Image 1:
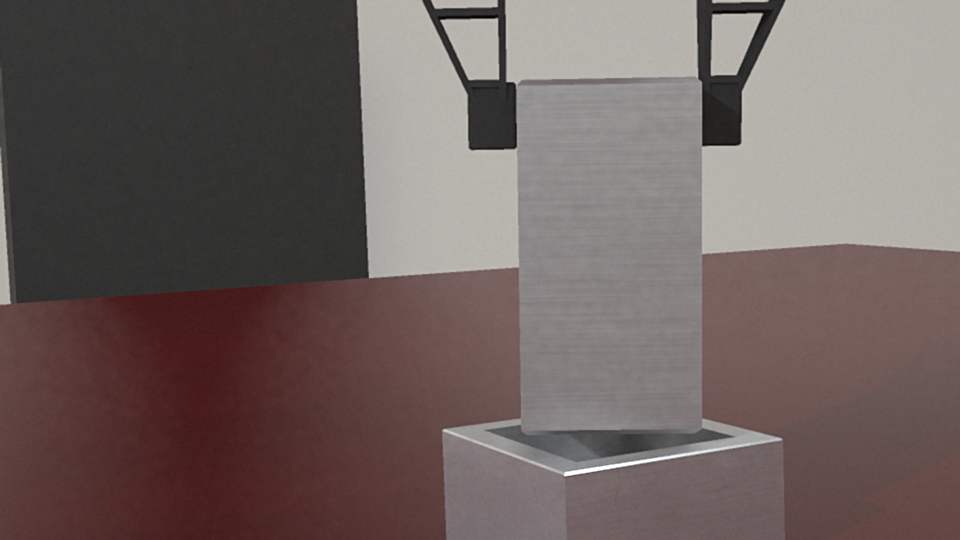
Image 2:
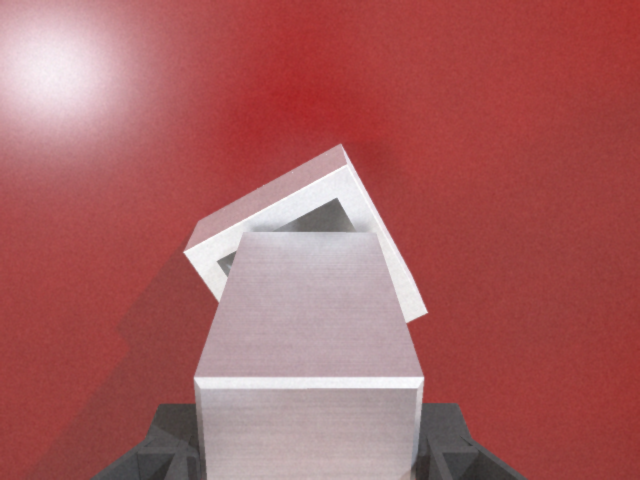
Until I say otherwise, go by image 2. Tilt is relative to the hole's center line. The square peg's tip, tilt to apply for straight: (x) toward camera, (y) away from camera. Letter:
x
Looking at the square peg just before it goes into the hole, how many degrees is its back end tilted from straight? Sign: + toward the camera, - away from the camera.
+2°
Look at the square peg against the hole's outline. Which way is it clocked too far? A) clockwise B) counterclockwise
A
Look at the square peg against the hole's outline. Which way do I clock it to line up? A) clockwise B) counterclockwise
B
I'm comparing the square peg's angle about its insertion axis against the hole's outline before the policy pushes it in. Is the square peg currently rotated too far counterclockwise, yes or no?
No.
